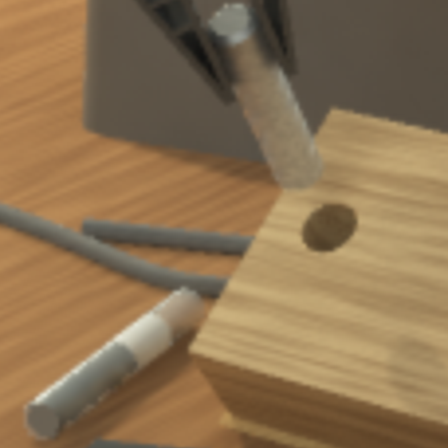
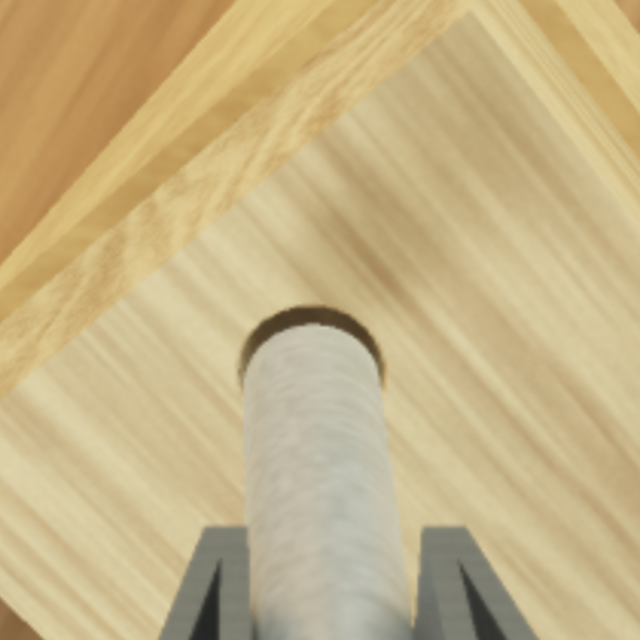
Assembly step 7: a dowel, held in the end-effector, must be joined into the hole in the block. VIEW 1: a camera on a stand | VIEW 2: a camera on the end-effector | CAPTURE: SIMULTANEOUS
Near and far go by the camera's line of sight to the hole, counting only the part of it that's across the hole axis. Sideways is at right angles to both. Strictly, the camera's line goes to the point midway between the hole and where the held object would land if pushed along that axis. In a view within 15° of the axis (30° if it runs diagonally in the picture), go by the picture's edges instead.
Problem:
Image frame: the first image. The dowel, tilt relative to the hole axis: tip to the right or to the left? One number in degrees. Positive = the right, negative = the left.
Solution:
-4.4

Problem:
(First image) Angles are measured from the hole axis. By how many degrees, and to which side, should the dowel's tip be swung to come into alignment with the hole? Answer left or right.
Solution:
4.4 degrees, right
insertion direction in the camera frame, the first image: [0.39, 0.57, 0.72]
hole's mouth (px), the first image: (328, 227)
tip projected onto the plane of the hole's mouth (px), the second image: (316, 315)
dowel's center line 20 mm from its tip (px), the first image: (271, 109)
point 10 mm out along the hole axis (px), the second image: (304, 435)
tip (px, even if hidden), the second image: (310, 379)

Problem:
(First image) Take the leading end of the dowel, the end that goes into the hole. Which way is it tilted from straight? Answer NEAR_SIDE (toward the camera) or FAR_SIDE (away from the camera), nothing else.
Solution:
FAR_SIDE

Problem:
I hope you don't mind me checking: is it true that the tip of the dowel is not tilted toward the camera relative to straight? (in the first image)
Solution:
Yes

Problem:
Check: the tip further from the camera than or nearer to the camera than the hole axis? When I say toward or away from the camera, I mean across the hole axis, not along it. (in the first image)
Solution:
further

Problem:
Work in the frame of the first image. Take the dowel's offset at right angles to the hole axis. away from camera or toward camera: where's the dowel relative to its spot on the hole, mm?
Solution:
away from camera, 4.8 mm
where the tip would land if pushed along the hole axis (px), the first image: (322, 209)
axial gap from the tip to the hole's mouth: 11.0 mm
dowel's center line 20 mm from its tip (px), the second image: (322, 528)
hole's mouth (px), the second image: (310, 375)
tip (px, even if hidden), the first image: (301, 175)
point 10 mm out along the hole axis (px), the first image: (309, 196)
